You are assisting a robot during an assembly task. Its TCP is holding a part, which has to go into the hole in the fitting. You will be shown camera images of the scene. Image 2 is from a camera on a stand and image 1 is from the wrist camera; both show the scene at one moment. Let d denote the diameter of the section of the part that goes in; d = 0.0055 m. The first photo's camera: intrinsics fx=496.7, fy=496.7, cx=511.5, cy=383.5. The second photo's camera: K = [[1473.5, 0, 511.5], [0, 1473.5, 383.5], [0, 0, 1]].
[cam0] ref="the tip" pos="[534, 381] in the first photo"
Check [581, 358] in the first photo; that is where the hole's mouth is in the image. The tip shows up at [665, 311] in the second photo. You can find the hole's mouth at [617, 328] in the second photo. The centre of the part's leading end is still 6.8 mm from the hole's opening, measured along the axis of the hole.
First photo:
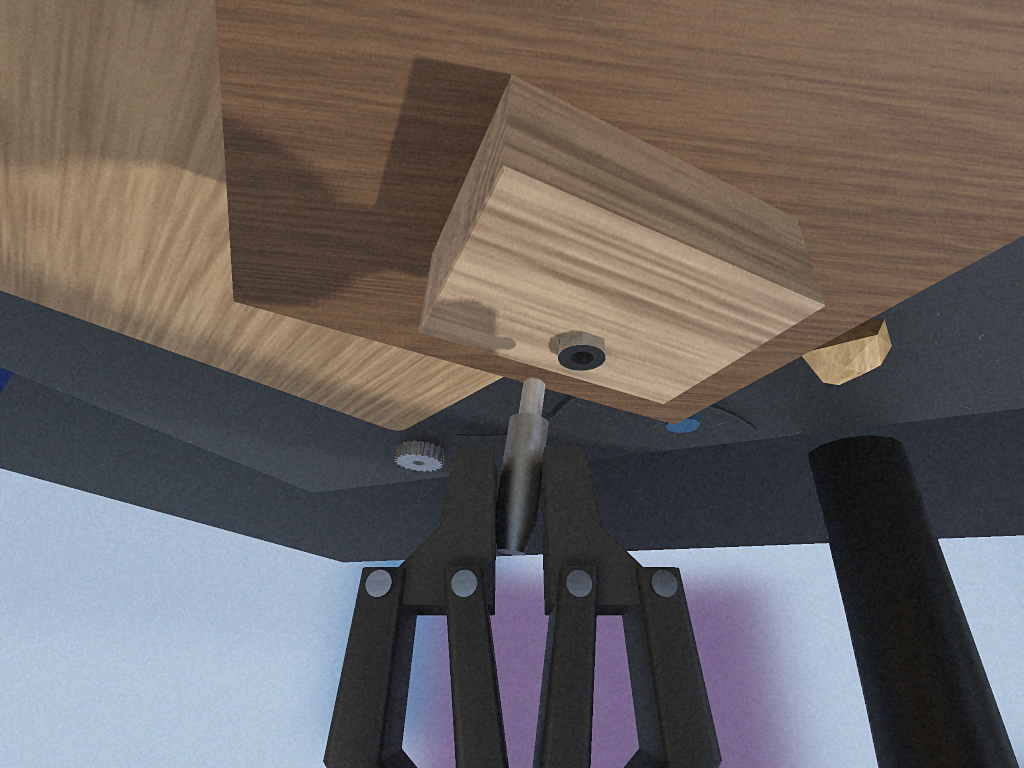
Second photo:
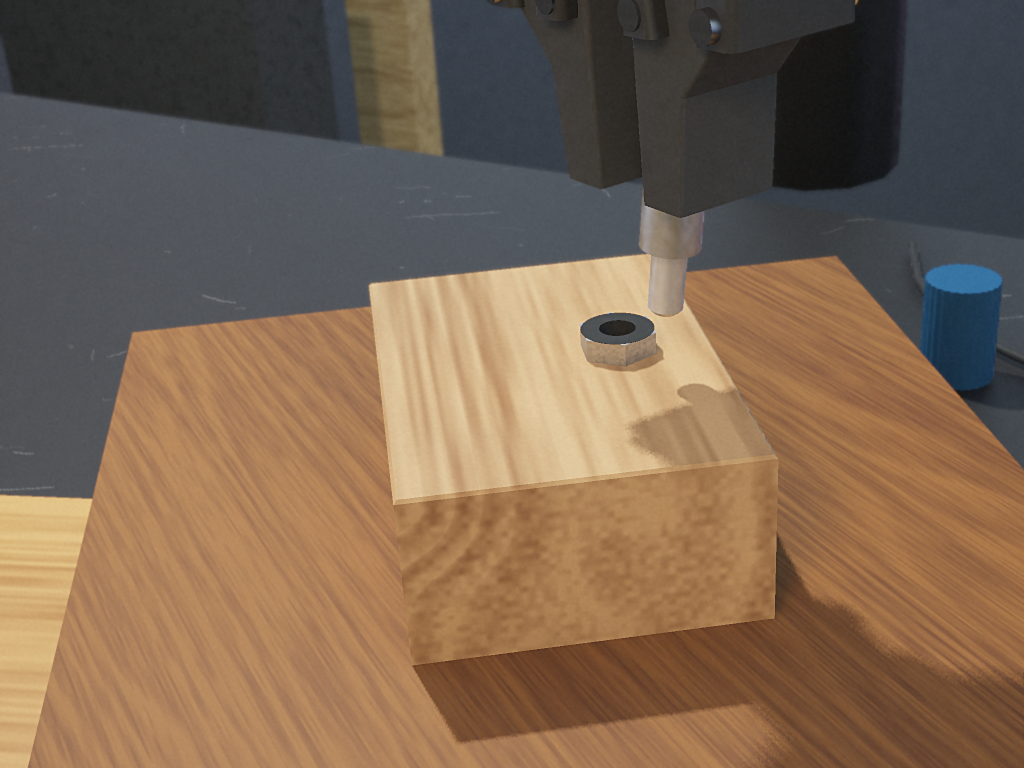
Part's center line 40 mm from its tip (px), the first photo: [511, 546]
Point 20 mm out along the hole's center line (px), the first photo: [582, 430]
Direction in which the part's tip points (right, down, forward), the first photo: [0.14, -0.88, 0.46]
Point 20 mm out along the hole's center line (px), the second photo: [613, 211]
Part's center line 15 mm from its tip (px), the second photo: [672, 221]
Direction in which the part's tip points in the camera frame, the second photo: [-0.02, 0.86, 0.50]
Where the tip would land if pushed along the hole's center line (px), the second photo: [665, 351]
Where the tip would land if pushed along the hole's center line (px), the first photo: [535, 358]

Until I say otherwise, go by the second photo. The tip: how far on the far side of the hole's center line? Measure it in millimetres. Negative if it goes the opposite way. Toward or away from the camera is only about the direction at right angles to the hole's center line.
-8.9

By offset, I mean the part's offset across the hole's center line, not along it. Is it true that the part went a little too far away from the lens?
No

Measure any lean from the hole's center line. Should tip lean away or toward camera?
toward

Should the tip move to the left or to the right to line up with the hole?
Left

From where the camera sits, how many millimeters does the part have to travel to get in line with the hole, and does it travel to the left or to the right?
7.5 mm, to the left

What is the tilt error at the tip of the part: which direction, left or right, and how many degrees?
Left, 5°

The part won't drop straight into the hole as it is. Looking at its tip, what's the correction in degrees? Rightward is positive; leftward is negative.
+5°

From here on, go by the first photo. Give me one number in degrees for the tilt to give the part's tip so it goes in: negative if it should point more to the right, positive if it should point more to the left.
+5°
